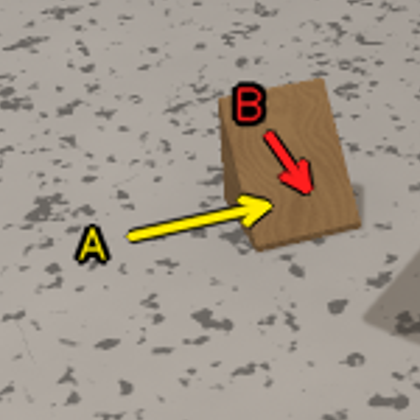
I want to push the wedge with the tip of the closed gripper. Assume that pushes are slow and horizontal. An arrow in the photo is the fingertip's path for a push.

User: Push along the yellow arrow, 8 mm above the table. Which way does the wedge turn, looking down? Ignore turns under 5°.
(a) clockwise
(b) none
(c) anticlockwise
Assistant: c
